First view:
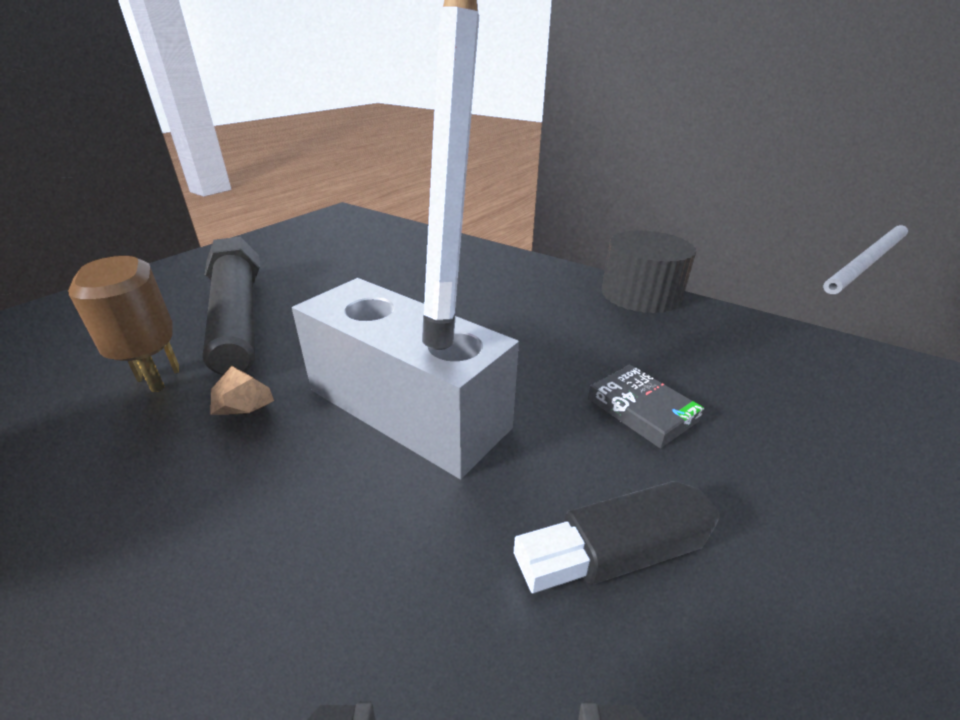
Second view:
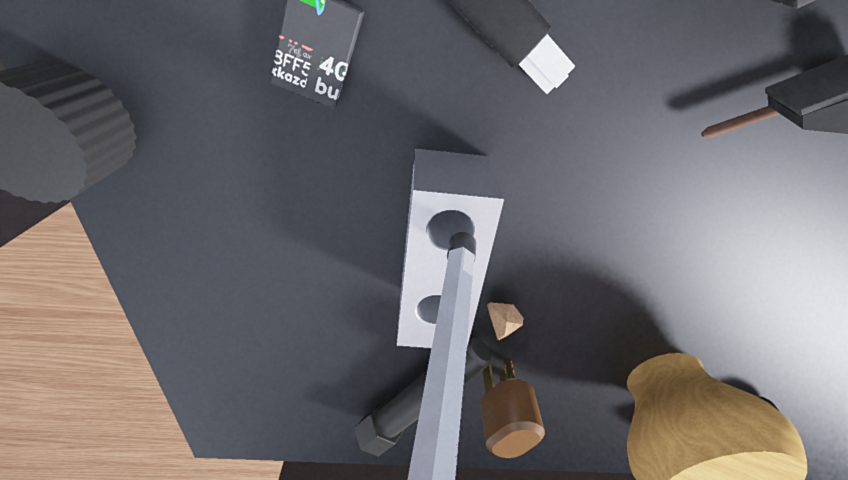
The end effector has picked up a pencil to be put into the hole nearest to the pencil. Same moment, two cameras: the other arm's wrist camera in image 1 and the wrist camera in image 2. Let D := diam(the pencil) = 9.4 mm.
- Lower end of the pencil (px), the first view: (437, 344)
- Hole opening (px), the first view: (455, 345)
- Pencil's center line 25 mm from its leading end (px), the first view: (443, 262)
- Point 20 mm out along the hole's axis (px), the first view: (454, 285)
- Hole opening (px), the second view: (450, 230)
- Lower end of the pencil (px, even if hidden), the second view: (463, 242)
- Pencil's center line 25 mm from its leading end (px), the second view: (456, 289)
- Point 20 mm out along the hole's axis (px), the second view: (454, 266)
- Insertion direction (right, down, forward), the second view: [0.00, -0.56, 0.83]
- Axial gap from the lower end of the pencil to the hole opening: 2 mm
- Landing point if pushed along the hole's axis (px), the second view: (462, 239)
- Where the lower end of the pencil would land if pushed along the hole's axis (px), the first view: (437, 349)

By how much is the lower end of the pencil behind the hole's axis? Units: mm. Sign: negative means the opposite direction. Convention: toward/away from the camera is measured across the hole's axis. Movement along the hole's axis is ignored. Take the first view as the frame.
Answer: -2

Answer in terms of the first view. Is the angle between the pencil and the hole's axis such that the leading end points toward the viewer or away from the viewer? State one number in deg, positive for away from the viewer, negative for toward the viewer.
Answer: -7

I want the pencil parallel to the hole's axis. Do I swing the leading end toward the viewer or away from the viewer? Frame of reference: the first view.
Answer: Away

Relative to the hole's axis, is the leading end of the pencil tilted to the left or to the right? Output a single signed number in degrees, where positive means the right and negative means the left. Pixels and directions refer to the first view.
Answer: -6

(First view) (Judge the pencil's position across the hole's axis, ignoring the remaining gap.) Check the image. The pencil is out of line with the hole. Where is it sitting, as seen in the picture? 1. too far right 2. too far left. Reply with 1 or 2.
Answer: 2

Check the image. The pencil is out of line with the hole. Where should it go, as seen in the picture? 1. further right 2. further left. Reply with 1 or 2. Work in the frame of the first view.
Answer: 1
